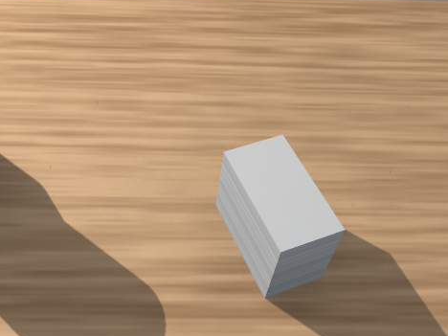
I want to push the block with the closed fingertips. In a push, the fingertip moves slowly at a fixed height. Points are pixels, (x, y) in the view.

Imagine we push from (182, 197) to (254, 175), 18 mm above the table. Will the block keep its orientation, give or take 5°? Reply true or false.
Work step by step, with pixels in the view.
In the view, it goes mostly right.
The center of mass is at (273, 216).
The push's line passes above the center of mass.
Pushing right, above the center of mass, turns it clockwise.
Answer: false
